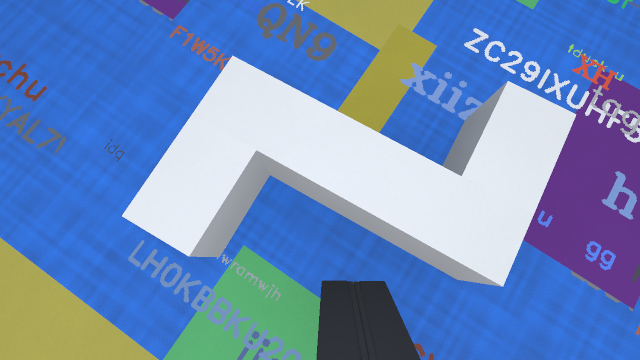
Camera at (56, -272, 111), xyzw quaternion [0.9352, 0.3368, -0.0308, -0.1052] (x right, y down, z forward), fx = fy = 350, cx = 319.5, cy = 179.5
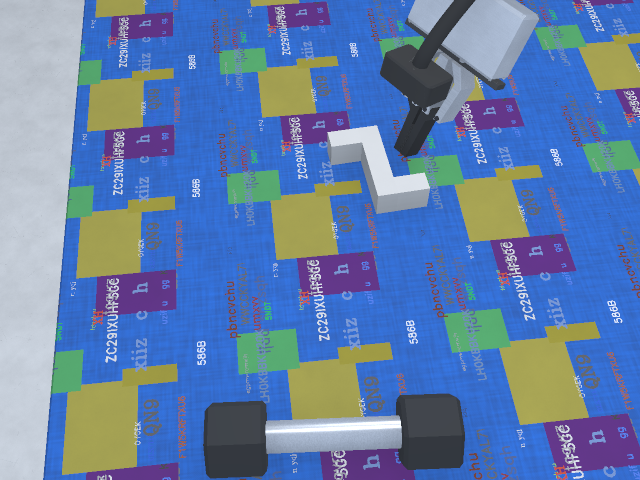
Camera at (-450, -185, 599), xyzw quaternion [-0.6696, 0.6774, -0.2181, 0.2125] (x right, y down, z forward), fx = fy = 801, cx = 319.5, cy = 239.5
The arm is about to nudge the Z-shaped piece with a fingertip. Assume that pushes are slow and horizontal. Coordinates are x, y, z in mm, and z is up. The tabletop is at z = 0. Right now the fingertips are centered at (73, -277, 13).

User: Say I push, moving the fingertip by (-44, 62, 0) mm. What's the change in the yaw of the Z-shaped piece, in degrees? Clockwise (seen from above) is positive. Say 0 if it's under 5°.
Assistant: -29
